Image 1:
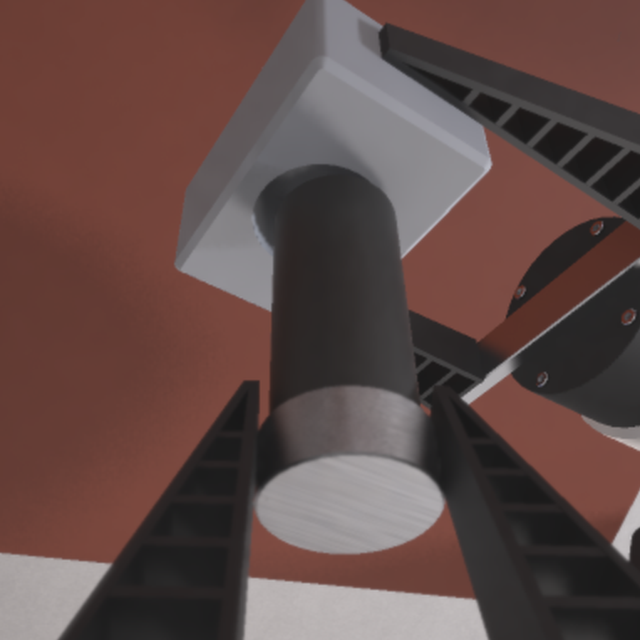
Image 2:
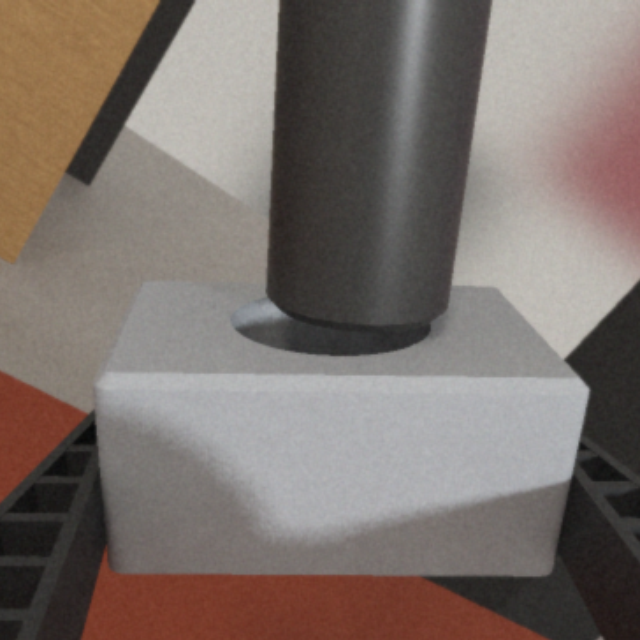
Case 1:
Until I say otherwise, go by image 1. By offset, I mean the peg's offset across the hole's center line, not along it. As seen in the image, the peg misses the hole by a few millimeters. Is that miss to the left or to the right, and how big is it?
To the right, 3.9 mm
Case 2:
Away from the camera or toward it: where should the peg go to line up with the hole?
Away from it
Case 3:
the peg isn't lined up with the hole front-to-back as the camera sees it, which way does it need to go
back, away from the camera
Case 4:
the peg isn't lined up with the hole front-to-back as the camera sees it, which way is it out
forward, toward the camera
